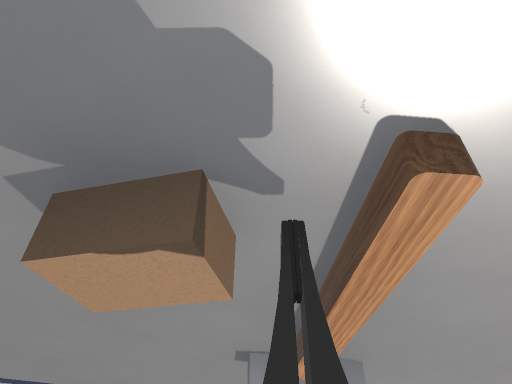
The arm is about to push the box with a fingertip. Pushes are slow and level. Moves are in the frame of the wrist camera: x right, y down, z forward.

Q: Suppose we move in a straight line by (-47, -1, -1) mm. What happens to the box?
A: It slides, and turns counterclockwise by about 15° (seen from above).

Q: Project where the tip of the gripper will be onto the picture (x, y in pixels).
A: (159, 221)

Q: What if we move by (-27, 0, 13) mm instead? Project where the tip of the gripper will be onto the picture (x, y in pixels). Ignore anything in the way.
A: (221, 222)
